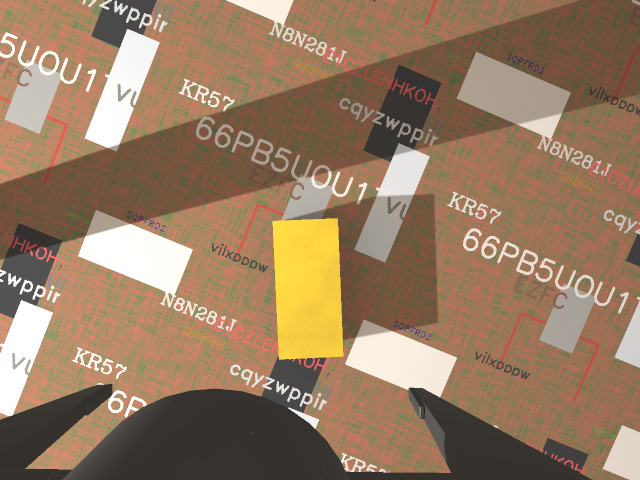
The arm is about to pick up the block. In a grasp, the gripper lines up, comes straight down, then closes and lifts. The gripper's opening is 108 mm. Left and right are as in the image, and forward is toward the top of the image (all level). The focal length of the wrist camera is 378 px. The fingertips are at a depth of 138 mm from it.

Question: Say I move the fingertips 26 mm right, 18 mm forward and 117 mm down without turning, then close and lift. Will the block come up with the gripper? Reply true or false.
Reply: true

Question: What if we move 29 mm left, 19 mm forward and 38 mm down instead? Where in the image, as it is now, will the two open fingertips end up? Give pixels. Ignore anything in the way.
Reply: [94, 314] and [327, 317]

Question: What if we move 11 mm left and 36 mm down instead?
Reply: [130, 355] and [365, 358]
